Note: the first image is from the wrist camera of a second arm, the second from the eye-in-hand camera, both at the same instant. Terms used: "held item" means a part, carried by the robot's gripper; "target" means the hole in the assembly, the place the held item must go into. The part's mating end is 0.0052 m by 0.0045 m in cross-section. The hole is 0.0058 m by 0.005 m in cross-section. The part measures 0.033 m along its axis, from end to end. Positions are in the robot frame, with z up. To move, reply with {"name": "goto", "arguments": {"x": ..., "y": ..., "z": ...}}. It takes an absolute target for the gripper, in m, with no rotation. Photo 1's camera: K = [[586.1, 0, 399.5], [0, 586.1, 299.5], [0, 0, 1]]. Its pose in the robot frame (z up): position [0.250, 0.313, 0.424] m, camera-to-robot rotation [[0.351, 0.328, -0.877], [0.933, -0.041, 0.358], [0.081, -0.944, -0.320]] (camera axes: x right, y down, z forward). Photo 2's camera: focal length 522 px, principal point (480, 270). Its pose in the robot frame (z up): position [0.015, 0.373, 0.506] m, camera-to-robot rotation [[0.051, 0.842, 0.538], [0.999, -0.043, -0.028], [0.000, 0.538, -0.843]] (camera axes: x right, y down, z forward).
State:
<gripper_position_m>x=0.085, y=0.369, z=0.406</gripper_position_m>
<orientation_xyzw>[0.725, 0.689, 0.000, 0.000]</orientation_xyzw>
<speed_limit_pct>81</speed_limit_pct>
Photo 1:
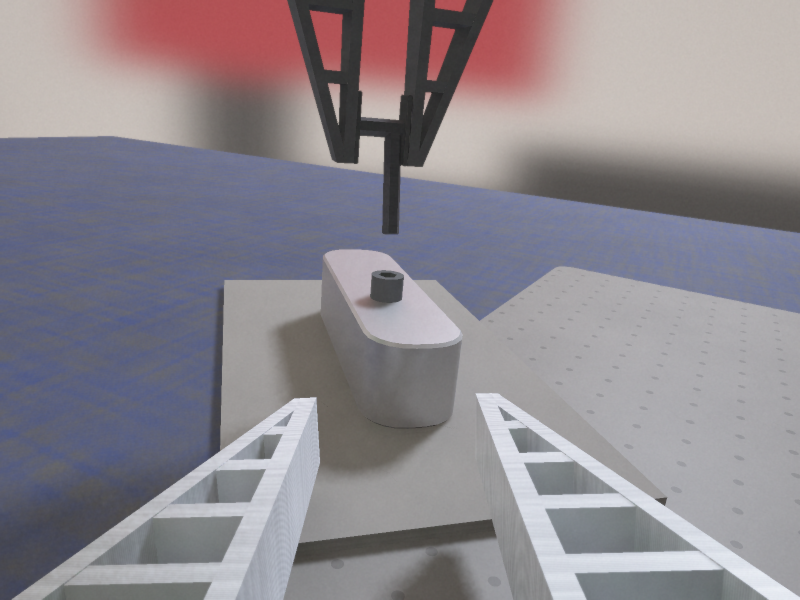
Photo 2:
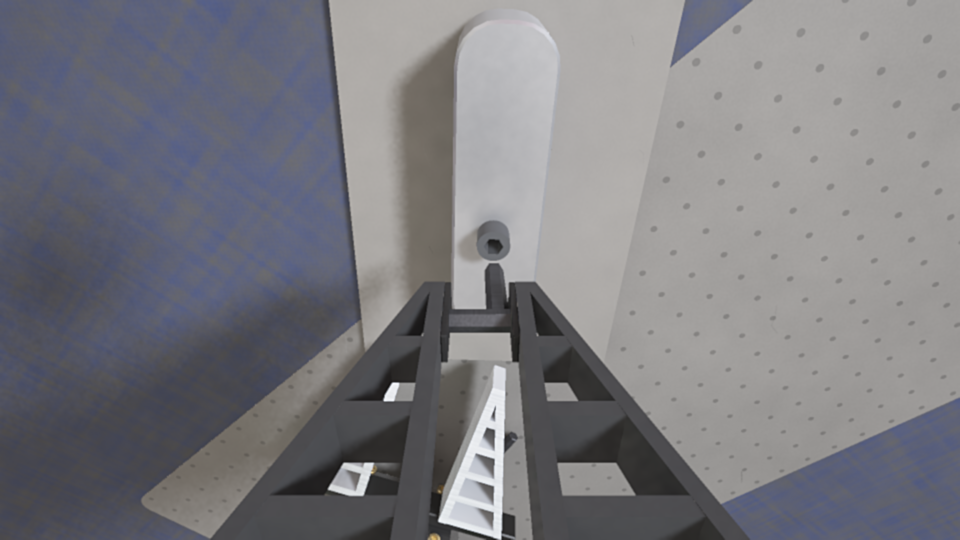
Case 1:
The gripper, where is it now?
x=0.085, y=0.369, z=0.406
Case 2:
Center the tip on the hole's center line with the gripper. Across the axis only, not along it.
{"name": "goto", "arguments": {"x": 0.085, "y": 0.369, "z": 0.406}}
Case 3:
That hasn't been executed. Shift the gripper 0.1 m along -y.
{"name": "goto", "arguments": {"x": 0.085, "y": 0.269, "z": 0.406}}
